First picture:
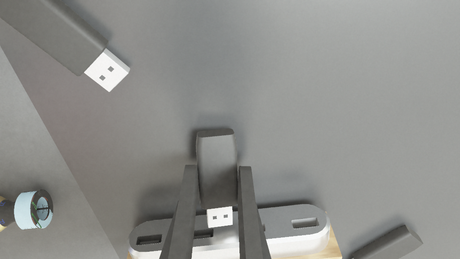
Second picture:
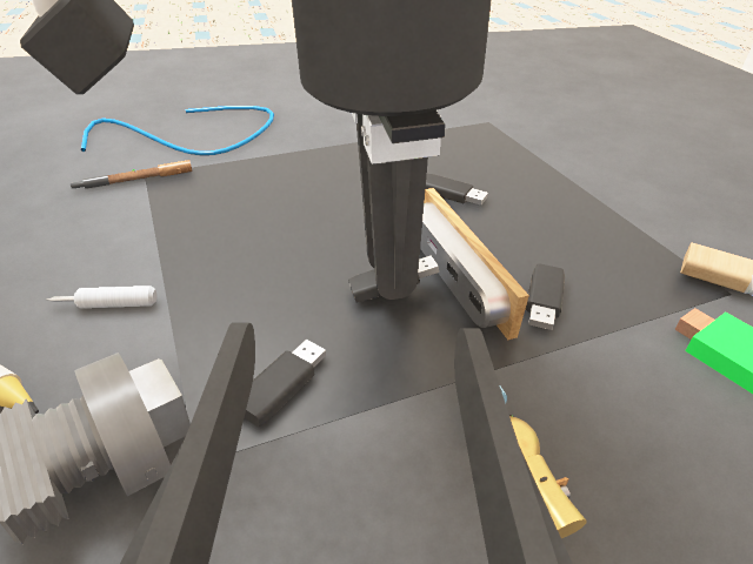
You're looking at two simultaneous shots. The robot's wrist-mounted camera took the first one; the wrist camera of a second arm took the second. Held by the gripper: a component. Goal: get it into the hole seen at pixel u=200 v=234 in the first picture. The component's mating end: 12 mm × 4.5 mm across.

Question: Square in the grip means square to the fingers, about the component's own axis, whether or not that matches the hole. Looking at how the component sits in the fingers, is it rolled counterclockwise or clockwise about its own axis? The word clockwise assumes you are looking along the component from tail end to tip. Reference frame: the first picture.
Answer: counterclockwise

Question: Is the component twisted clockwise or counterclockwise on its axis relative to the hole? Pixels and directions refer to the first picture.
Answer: counterclockwise

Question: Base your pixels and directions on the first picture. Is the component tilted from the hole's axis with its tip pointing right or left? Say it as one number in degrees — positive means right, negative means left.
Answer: -7

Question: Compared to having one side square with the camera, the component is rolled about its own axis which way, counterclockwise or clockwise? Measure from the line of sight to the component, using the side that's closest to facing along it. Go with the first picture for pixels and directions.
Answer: counterclockwise

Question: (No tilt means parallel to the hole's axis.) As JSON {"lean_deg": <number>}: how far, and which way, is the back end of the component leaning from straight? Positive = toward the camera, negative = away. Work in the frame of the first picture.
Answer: {"lean_deg": -12}

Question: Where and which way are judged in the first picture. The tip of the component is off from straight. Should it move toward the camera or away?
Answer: away
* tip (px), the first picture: [220, 223]
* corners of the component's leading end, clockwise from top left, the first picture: [207, 222], [231, 219], [232, 225], [208, 228]
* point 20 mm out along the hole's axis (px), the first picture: [194, 206]
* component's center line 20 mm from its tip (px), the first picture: [218, 188]
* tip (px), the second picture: [435, 263]
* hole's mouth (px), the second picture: [452, 271]
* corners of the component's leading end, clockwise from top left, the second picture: [431, 255], [438, 265], [439, 272], [432, 261]
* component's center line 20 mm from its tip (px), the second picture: [401, 274]
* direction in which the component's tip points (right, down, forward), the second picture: [0.95, -0.31, 0.07]
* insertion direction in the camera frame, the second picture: [0.94, -0.19, 0.28]
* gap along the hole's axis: 5.2 mm
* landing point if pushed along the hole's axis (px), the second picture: [443, 262]
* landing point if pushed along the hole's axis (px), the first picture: [221, 230]

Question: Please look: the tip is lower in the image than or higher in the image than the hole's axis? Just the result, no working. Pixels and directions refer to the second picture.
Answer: higher

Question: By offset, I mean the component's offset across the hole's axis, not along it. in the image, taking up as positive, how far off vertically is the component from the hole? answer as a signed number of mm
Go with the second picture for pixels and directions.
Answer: +6.2 mm
